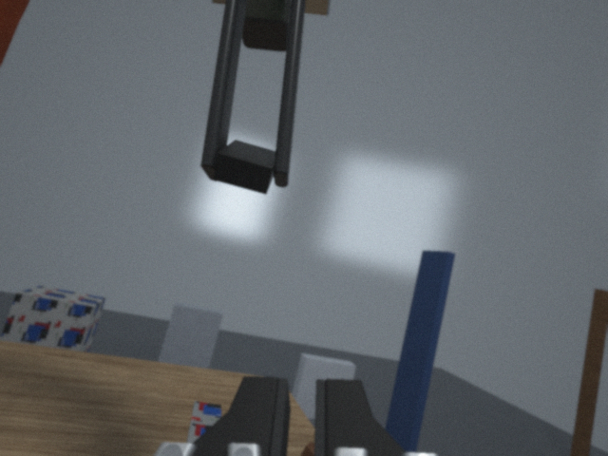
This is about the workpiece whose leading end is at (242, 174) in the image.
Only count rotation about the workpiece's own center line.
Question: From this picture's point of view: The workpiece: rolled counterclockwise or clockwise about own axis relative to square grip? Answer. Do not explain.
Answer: clockwise
